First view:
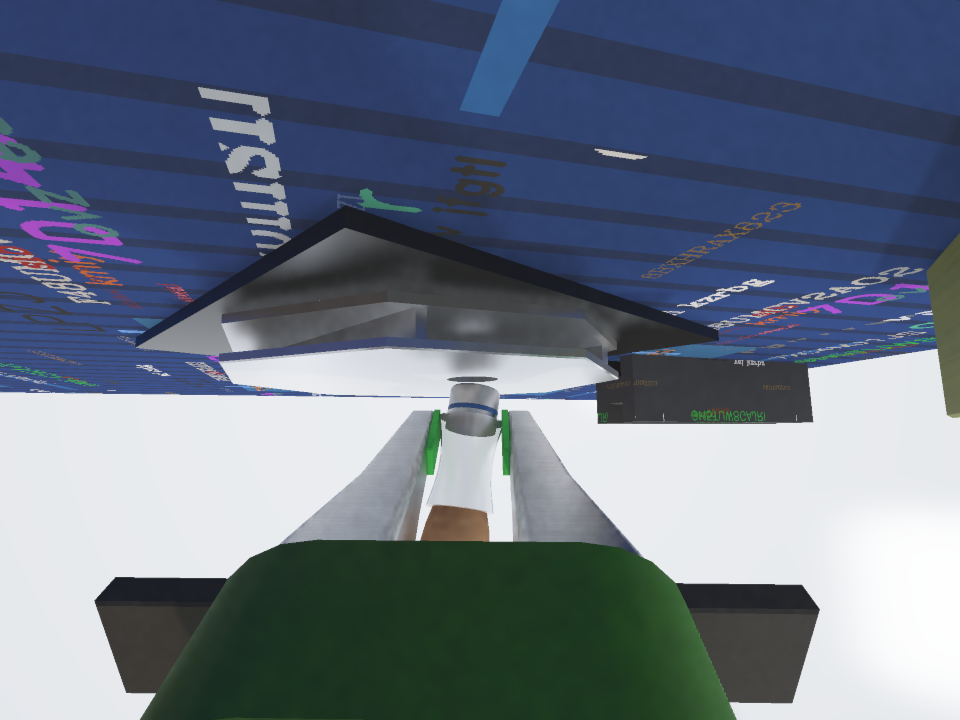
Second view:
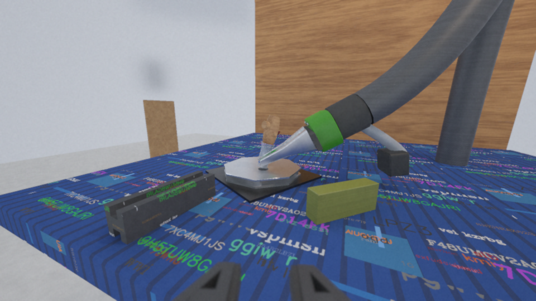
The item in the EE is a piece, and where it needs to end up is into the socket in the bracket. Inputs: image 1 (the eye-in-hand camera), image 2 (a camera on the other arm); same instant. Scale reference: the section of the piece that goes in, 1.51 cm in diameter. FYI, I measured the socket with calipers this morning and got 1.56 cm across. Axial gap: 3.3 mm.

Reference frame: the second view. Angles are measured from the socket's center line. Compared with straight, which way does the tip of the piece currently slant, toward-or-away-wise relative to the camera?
Toward the camera

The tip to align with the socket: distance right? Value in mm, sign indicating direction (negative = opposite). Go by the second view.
1.5

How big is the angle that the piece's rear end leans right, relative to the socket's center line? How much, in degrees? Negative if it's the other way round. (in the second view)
13

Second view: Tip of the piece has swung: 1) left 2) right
1

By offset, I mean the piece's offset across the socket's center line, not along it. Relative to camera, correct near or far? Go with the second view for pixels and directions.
Far

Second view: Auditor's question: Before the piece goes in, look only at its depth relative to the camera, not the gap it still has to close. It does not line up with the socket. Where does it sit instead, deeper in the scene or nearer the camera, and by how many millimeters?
Nearer the camera, 0.7 mm
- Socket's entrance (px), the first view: [472, 379]
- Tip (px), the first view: [475, 390]
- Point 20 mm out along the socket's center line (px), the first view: [472, 445]
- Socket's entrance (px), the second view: [263, 168]
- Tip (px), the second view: [262, 166]
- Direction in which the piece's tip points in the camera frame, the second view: [-0.24, 0.97, 0.11]
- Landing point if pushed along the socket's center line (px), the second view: [262, 169]
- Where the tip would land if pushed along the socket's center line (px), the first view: [475, 379]

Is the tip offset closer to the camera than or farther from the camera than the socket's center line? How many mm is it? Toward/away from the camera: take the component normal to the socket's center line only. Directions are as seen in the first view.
Farther, 1.4 mm
